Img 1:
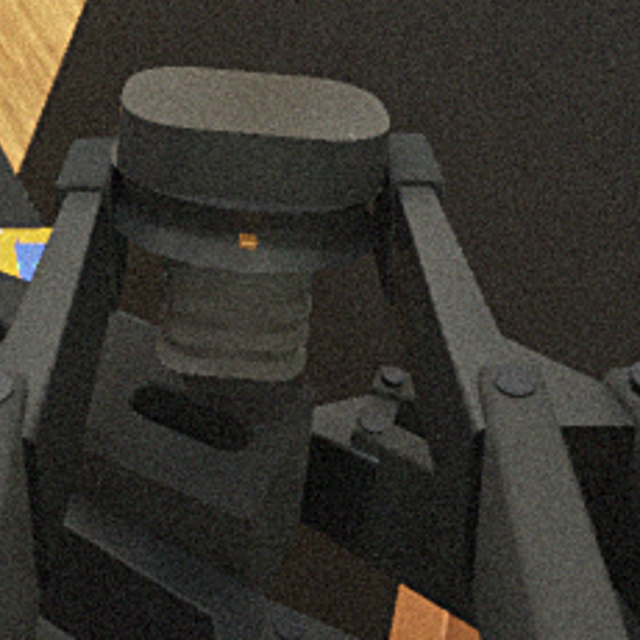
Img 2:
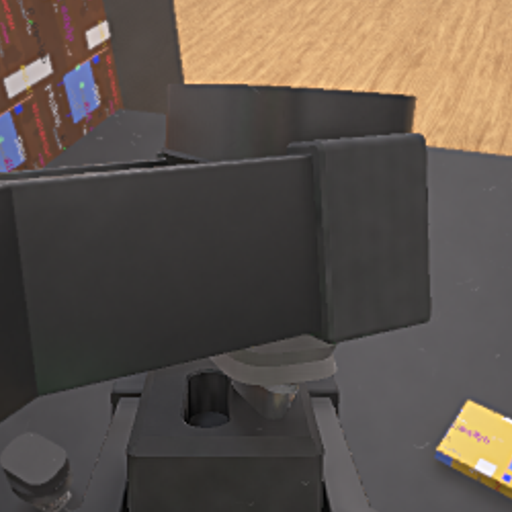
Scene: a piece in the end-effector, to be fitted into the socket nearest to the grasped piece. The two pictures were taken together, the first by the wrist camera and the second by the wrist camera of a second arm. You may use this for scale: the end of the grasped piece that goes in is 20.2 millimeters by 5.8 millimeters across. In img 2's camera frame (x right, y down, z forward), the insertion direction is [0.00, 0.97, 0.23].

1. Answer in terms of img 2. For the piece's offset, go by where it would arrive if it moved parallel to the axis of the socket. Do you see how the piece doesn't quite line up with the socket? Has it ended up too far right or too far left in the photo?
It's ended up too far right.

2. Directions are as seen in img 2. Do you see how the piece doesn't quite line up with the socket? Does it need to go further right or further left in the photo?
It needs to go further left.

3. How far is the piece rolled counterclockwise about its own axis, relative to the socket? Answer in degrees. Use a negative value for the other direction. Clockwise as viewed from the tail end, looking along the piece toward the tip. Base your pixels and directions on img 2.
24

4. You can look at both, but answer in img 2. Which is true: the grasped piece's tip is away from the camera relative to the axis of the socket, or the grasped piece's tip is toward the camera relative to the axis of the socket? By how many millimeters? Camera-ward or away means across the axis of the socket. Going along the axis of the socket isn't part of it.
Toward, 2.3 mm

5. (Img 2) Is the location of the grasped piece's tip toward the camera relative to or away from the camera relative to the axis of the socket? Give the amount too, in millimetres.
Toward, 2.3 mm

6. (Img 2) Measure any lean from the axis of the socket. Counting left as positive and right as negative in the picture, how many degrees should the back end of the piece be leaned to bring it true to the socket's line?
3°

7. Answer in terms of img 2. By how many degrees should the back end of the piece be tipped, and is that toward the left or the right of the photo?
3°, toward the left.

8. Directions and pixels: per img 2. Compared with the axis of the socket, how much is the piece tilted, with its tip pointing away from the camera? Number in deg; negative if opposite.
-1

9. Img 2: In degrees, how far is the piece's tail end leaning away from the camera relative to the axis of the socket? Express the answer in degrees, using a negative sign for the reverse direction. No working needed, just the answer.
1

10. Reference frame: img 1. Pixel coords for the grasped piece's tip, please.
(226, 386)

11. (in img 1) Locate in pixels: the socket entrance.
(191, 415)

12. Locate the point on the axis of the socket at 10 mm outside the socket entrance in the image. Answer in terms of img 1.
(195, 365)

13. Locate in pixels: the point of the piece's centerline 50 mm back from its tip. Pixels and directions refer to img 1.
(253, 122)

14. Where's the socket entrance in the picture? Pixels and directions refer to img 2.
(207, 395)

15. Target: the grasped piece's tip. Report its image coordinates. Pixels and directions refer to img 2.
(258, 400)

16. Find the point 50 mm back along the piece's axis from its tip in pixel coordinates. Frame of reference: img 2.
(279, 115)

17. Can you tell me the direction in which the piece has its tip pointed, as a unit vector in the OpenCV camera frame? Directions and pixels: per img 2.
[-0.06, 0.97, 0.22]

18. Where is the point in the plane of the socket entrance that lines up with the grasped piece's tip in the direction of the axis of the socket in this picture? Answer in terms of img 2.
(258, 401)

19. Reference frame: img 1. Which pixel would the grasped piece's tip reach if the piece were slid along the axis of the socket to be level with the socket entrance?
(226, 387)
